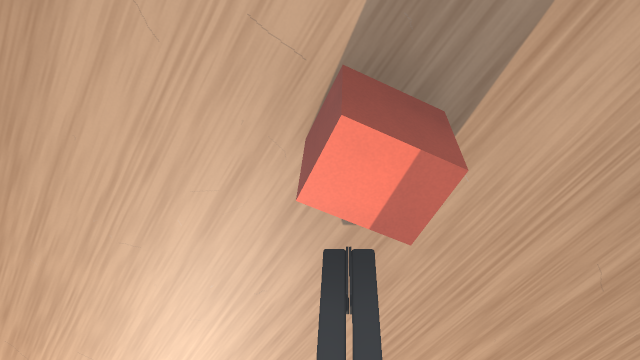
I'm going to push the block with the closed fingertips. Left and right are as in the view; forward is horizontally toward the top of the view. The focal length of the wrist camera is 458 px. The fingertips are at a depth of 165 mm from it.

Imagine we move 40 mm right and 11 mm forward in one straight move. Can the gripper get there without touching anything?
Yes
